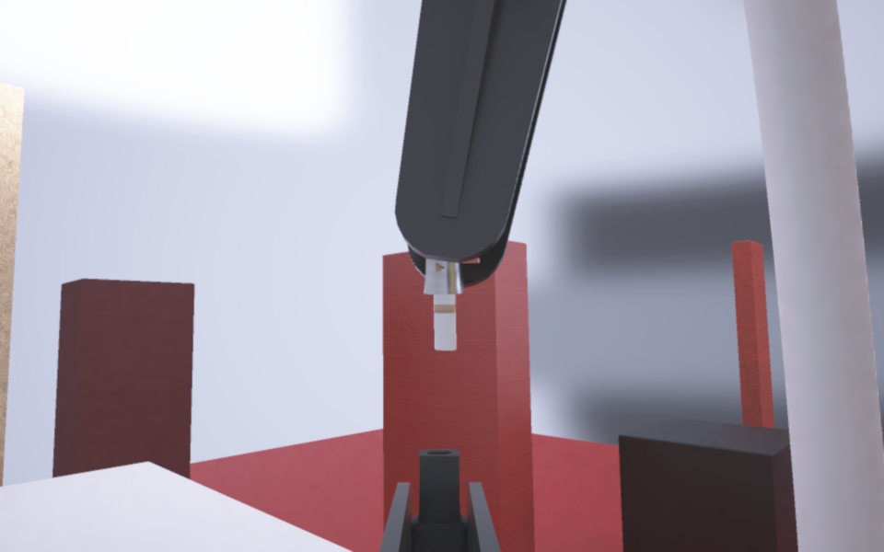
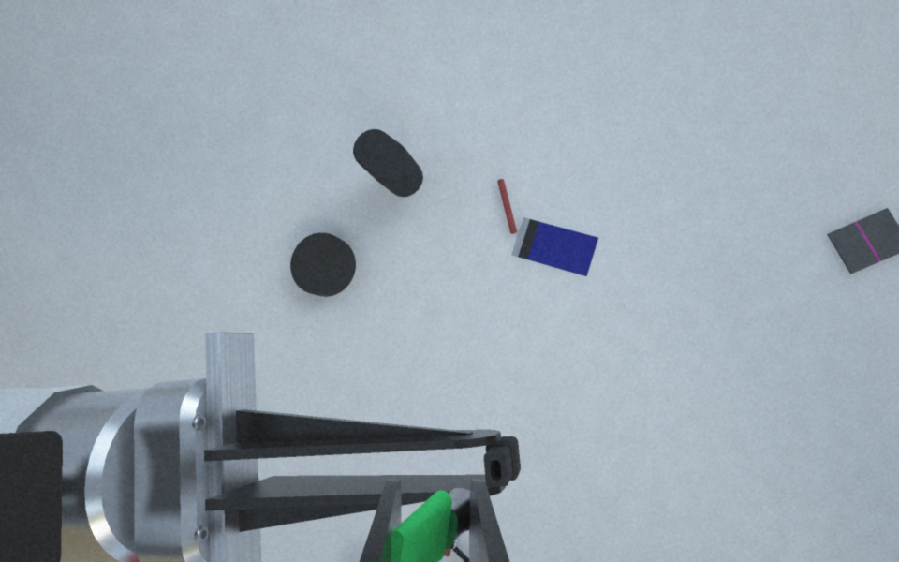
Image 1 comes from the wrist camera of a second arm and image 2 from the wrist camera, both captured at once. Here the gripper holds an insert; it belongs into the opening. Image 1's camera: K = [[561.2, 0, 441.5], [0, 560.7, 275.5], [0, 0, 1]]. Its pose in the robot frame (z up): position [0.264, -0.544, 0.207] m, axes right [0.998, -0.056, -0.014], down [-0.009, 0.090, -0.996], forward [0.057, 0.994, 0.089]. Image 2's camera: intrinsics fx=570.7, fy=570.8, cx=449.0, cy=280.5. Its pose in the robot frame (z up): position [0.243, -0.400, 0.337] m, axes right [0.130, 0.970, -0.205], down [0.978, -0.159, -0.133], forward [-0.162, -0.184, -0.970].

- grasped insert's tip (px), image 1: [445, 349]
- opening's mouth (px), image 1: [439, 452]
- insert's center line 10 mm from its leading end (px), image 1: [444, 302]
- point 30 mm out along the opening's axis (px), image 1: [438, 309]
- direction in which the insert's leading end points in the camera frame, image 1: [0.02, 1.00, 0.09]
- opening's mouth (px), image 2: [495, 470]
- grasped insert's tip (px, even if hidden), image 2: [481, 495]
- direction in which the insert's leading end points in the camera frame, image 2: [0.38, 0.12, 0.92]
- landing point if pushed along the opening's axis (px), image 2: [493, 476]
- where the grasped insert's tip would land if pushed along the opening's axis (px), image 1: [446, 453]
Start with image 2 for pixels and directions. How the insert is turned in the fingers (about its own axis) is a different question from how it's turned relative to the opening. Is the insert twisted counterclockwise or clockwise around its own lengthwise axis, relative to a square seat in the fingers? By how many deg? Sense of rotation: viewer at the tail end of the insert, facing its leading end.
9° clockwise
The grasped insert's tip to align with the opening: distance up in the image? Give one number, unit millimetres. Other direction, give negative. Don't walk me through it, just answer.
1.5
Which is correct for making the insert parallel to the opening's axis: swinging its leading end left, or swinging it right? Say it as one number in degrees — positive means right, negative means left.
-10
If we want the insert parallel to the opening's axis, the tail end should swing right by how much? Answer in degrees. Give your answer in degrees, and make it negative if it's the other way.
10
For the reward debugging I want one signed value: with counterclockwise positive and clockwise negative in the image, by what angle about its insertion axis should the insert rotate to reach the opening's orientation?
15°
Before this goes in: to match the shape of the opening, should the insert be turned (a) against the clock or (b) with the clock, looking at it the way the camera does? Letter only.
a
